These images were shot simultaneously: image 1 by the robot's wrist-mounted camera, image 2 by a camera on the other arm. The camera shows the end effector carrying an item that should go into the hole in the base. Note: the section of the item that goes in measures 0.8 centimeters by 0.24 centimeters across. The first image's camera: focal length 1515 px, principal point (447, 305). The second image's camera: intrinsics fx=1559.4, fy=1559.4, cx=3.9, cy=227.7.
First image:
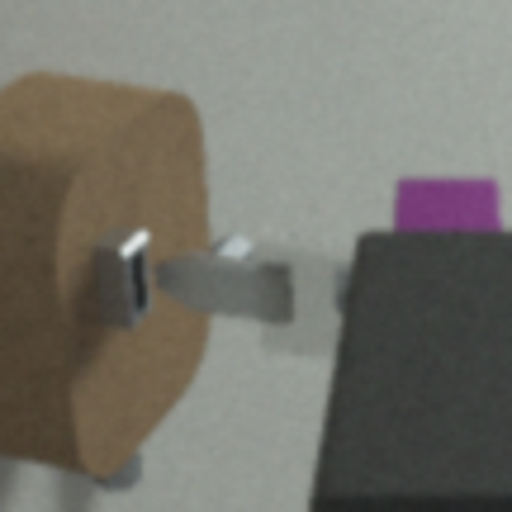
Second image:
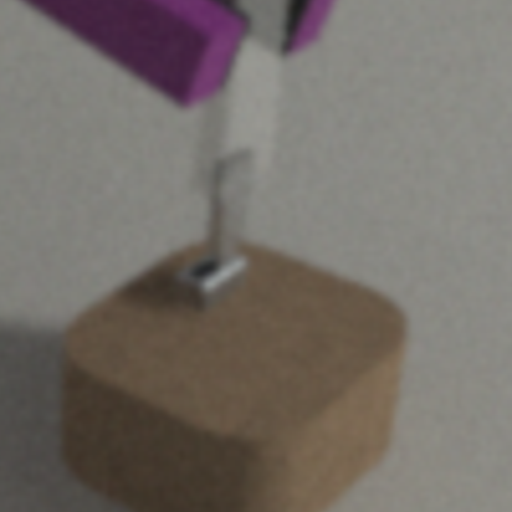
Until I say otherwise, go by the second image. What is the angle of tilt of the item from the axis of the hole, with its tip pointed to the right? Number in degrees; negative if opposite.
-1

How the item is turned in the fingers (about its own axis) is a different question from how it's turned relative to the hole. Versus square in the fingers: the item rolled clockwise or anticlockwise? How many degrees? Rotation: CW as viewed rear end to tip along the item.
Hard to tell from this view: somewhere between 20° clockwise and 10° anticlockwise. I'd look again from closer, or from another side.

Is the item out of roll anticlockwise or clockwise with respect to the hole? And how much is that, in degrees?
Can't tell exactly from this view: somewhere between 26° clockwise and 5° anticlockwise. A closer look or another angle would help.
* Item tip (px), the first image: (157, 275)
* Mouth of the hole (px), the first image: (139, 282)
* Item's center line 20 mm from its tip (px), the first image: (303, 297)
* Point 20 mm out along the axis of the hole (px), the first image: (286, 309)
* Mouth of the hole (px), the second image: (211, 266)
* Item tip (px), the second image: (223, 263)
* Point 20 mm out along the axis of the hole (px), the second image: (220, 150)
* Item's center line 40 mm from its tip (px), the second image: (249, 18)
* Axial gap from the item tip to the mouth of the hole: 0.1 cm
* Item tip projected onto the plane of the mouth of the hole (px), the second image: (223, 271)
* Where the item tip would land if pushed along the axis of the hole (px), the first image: (147, 273)
